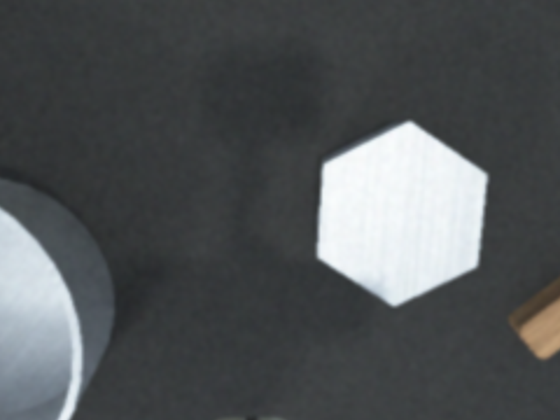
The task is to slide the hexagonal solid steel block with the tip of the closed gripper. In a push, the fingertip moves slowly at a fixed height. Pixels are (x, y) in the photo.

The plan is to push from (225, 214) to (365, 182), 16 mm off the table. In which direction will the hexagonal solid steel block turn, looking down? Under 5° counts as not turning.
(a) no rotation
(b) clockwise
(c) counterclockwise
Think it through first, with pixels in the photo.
In the photo, it goes mostly right.
The center of mass is at (395, 209).
The push's line passes above the center of mass.
Pushing right, above the center of mass, turns it clockwise.
Answer: b
